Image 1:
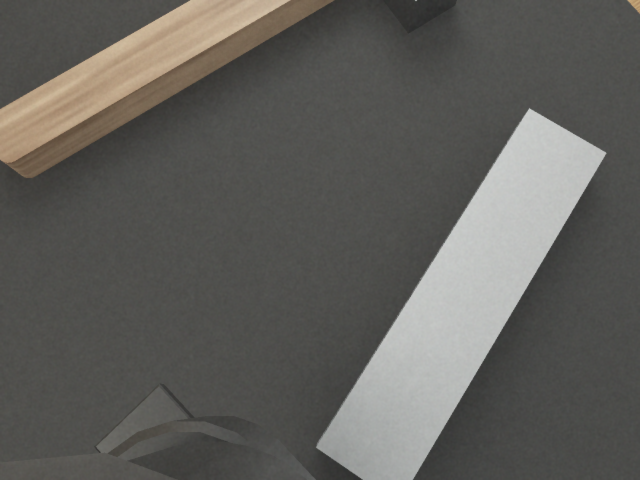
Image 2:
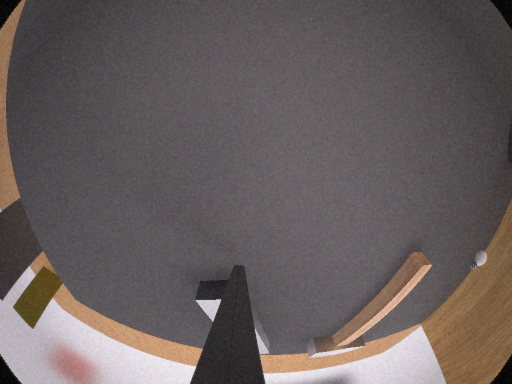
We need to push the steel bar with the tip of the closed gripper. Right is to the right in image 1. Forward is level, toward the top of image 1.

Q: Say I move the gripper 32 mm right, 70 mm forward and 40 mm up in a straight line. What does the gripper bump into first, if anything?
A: Nothing
